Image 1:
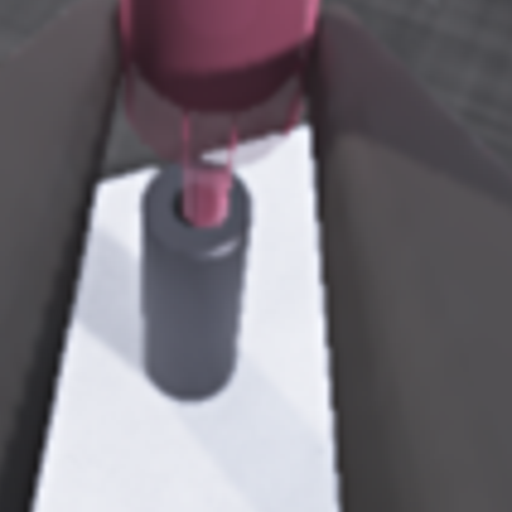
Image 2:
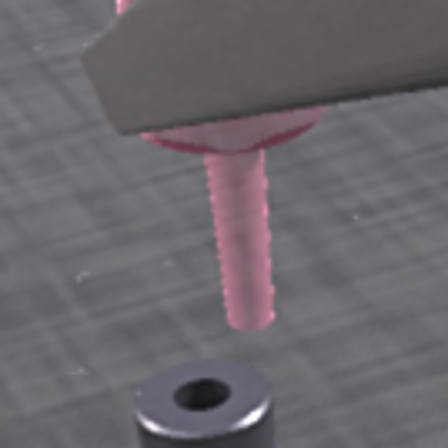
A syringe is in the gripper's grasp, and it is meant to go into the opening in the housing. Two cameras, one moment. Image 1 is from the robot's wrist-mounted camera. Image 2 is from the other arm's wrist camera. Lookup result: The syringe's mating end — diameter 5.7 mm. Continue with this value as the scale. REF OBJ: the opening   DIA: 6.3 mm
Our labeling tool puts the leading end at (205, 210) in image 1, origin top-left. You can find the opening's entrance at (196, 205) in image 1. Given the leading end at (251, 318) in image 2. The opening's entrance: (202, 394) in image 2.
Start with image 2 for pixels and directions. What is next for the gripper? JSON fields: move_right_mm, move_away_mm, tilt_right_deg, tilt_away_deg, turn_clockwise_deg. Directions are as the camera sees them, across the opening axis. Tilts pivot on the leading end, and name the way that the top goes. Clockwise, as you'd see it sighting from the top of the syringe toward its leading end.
{"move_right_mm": -6.0, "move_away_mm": 5.2, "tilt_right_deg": 0, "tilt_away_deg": 0, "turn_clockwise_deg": 0}
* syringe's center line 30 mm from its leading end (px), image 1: (214, 59)
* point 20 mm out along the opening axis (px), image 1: (200, 116)
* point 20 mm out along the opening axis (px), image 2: (181, 232)
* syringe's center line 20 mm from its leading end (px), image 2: (233, 144)
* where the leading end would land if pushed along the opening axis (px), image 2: (261, 414)
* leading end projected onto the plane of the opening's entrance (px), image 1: (202, 259)
